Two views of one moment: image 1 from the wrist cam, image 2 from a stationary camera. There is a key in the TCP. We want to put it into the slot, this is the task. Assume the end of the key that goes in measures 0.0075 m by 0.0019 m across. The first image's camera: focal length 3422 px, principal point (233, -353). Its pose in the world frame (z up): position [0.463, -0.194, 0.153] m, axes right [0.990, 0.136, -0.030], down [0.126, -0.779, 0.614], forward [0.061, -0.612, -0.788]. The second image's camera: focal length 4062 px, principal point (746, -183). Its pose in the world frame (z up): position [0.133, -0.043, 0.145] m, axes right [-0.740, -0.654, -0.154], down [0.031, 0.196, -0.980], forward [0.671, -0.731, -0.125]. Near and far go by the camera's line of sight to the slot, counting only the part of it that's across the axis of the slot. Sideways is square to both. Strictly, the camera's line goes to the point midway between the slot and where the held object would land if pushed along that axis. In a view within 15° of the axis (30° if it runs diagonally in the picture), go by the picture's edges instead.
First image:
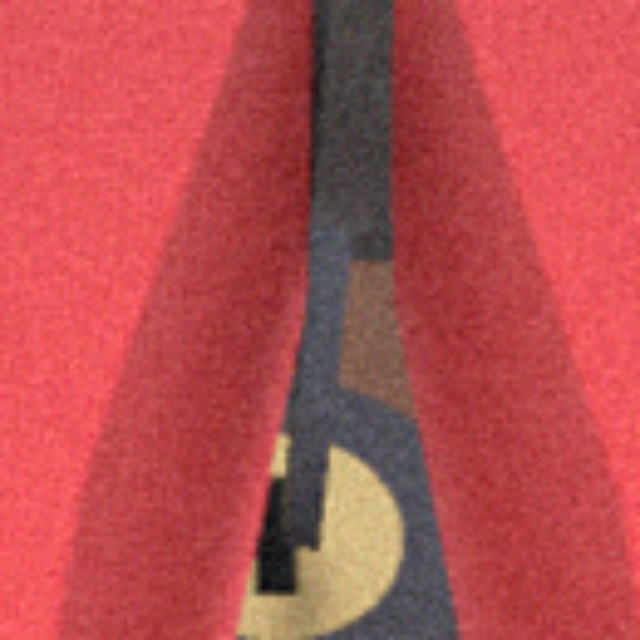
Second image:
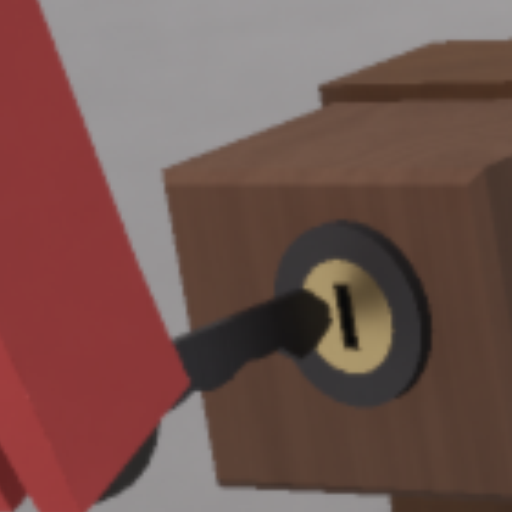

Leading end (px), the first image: (300, 525)
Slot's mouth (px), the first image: (276, 534)
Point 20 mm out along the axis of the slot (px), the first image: (285, 283)
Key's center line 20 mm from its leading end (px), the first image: (324, 275)
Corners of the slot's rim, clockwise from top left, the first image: (256, 474), (299, 475), (297, 597), (252, 595)
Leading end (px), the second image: (325, 313)
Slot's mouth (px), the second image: (346, 316)
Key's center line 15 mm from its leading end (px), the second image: (235, 350)
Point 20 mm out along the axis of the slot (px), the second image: (231, 368)
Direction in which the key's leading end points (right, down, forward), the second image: [0.59, -0.18, 0.79]
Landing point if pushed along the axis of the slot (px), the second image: (337, 308)
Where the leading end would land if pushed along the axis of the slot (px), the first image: (299, 550)

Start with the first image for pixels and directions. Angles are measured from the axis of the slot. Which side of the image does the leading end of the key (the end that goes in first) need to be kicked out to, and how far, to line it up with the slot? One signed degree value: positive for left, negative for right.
-2°

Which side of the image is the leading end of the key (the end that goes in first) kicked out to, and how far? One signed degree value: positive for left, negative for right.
2°

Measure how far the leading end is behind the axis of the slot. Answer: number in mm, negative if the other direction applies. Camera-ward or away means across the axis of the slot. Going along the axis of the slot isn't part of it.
-1

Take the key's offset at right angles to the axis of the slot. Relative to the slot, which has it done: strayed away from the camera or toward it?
toward

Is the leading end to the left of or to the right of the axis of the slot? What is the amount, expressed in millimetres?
1 mm right

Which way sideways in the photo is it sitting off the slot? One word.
right

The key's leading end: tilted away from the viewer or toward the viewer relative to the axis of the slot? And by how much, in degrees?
1 degree away
